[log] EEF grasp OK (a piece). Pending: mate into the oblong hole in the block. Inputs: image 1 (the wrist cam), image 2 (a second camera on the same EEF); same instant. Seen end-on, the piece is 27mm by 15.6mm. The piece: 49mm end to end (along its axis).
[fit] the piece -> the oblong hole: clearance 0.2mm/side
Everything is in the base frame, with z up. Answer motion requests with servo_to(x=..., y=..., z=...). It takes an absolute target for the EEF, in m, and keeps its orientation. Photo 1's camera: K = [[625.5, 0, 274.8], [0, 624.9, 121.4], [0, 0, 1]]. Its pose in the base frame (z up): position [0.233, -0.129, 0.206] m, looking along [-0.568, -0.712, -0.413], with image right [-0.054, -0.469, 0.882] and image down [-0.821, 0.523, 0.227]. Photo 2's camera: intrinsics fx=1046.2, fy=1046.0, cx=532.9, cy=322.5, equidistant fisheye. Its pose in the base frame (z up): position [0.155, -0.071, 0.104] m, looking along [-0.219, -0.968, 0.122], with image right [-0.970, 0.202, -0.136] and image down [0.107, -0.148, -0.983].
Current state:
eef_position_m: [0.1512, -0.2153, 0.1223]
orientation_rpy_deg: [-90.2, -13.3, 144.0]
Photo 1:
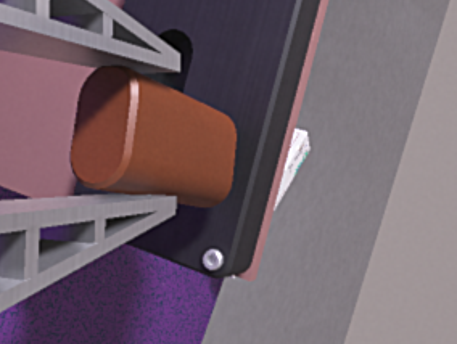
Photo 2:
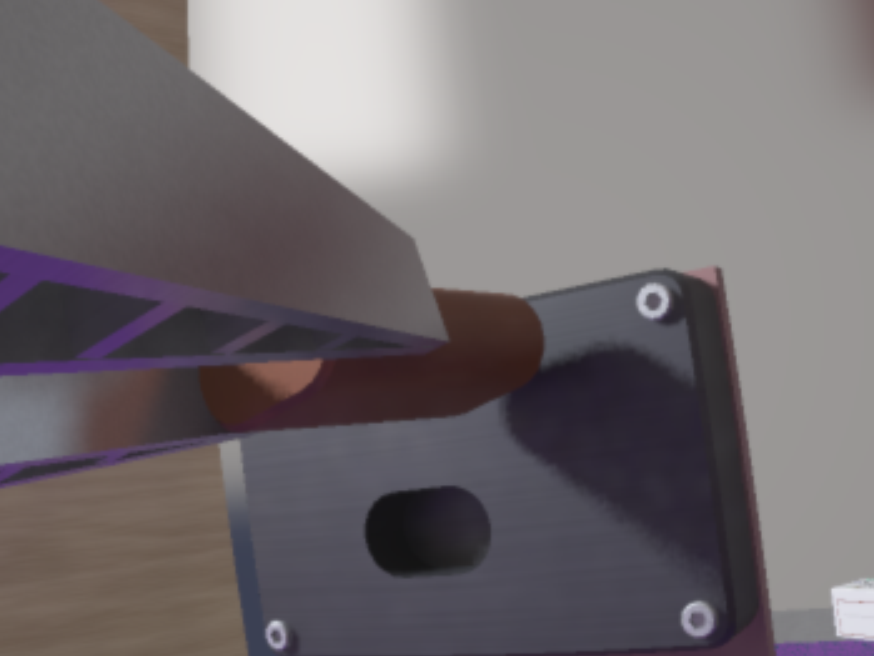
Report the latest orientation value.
[-90.2, -13.3, 144.0]
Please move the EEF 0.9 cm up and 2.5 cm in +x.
servo_to(x=0.1762, y=-0.2153, z=0.1313)
